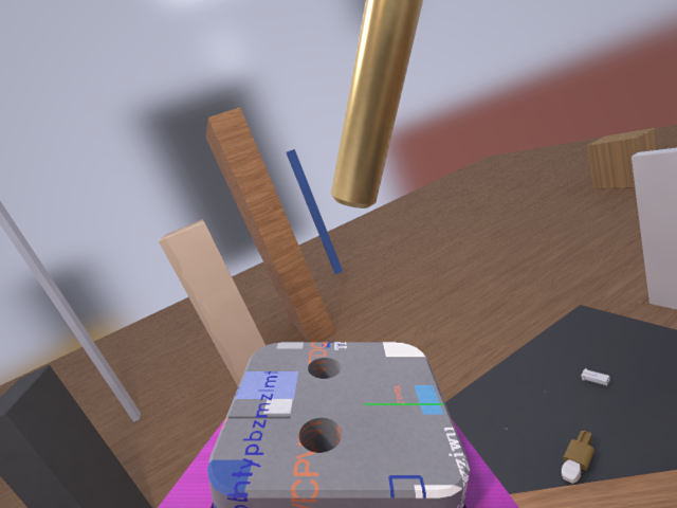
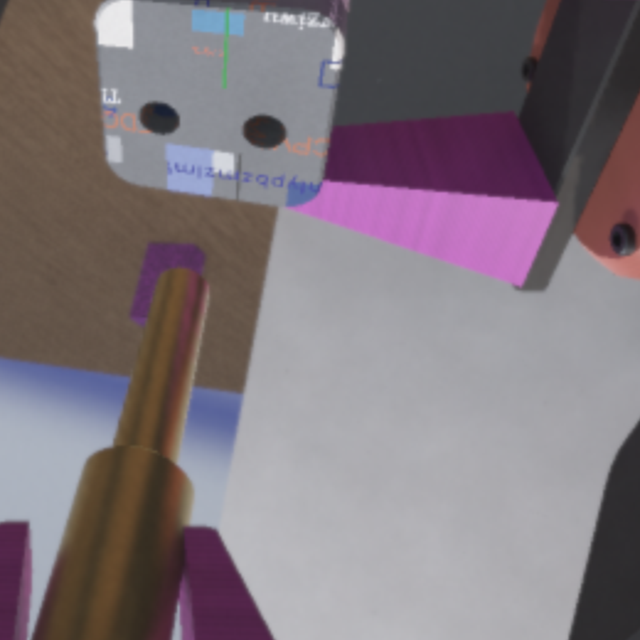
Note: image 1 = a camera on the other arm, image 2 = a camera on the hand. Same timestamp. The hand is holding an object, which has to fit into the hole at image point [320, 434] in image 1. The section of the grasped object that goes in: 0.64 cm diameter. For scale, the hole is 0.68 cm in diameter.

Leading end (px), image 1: (352, 203)
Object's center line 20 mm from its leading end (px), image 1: (386, 40)
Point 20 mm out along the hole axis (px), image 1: (318, 322)
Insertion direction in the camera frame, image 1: [0.00, 0.95, 0.32]
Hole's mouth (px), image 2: (264, 132)
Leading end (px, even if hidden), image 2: (183, 284)
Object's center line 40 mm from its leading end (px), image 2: (108, 610)
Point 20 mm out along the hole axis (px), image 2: (245, 224)
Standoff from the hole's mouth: 35.9 mm
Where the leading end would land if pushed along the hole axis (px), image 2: (231, 103)
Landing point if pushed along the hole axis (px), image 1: (349, 409)

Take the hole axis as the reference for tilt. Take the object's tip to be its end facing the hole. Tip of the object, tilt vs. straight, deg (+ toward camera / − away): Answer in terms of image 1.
-3°

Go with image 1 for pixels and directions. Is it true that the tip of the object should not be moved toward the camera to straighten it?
No

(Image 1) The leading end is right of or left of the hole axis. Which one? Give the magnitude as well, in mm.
Right, 4.9 mm

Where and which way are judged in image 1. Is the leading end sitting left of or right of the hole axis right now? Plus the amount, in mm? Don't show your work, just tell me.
Right, 4.9 mm

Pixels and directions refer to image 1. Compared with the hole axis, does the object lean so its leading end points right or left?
Left

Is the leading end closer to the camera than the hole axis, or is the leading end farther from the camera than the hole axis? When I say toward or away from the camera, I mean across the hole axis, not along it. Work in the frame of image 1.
Farther

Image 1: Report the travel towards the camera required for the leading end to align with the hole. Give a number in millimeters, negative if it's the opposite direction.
5.2
